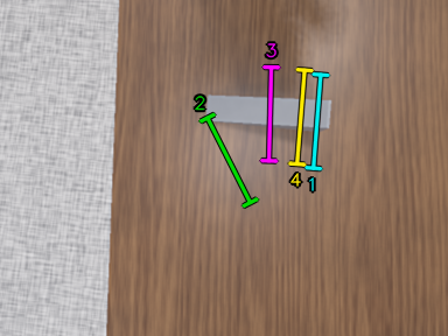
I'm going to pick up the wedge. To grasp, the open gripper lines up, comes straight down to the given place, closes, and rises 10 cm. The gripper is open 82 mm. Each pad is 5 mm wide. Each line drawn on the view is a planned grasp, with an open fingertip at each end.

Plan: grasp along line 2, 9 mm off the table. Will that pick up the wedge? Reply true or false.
false
